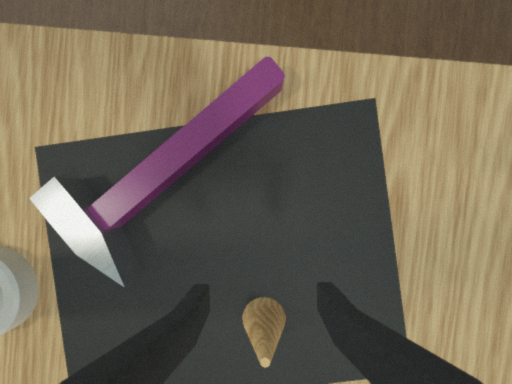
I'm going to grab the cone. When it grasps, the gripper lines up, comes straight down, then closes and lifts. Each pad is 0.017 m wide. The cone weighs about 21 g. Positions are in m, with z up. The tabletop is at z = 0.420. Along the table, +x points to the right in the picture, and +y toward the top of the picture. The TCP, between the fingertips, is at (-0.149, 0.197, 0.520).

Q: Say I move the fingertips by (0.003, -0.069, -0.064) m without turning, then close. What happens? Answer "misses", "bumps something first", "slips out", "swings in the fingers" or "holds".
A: holds
